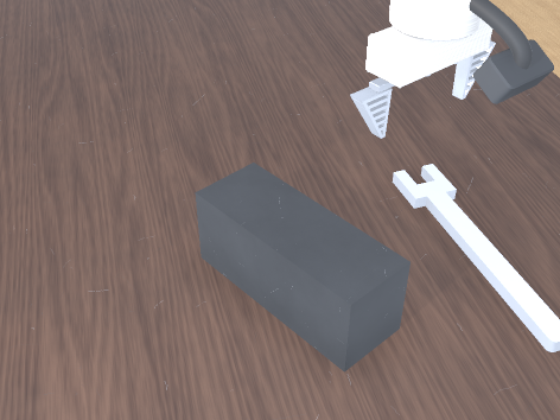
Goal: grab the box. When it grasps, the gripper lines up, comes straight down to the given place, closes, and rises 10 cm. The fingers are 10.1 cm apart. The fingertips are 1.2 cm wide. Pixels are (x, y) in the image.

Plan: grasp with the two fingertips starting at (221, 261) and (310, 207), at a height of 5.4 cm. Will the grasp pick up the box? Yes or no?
Yes
